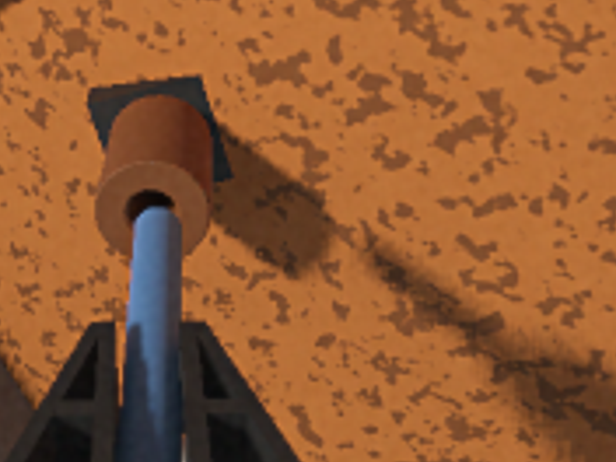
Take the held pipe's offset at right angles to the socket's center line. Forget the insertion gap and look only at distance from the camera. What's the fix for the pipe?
Move it away from the camera.

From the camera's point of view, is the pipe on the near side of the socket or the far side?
The near side.

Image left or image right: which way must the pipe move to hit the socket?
Image left

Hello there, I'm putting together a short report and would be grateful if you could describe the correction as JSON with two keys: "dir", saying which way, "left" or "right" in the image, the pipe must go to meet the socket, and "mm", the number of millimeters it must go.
{"dir": "left", "mm": 1.5}

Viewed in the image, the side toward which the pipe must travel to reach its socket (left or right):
Left

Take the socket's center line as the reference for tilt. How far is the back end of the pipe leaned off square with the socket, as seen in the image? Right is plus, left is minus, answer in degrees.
2°
